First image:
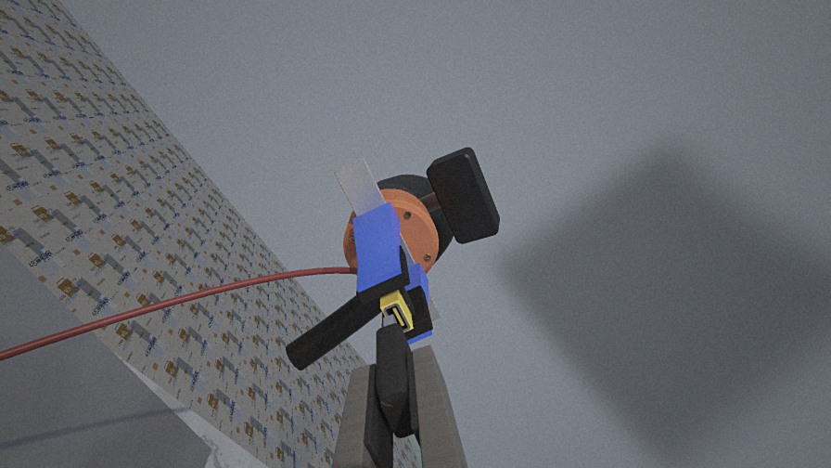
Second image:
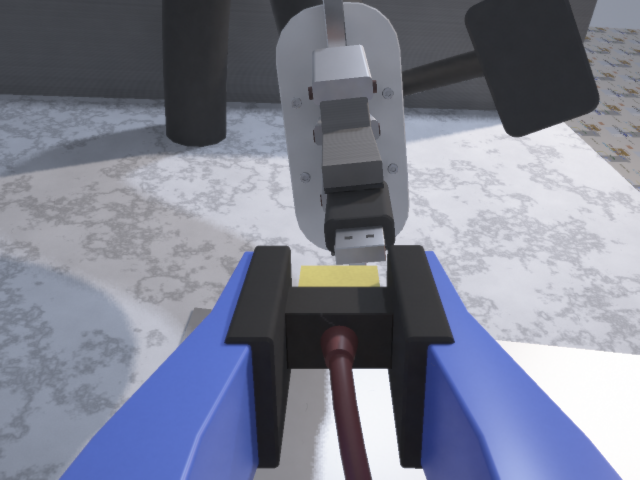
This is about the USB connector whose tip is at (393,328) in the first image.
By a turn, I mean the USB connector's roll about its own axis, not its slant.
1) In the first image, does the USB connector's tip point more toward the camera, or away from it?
away
